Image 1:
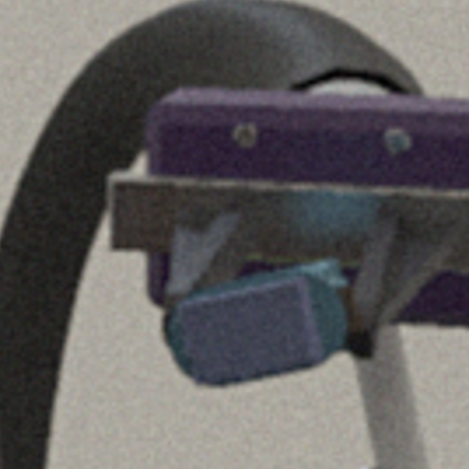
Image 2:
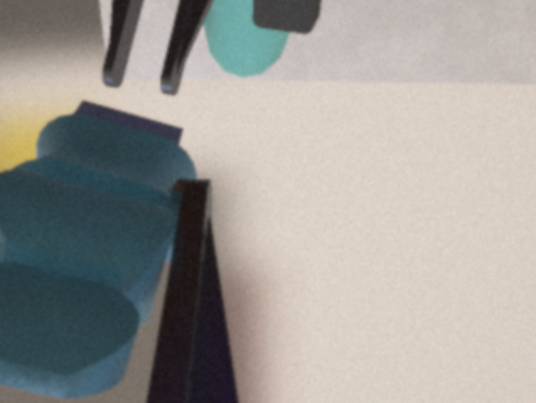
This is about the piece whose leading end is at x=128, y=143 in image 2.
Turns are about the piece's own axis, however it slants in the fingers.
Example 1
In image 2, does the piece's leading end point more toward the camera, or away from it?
Away
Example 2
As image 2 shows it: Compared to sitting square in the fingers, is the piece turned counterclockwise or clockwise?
Clockwise
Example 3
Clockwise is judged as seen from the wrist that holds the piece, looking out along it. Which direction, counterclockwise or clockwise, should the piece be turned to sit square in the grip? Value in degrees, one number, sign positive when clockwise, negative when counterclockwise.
-15
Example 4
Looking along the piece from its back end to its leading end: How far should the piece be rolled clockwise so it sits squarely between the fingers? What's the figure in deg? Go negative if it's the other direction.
-15
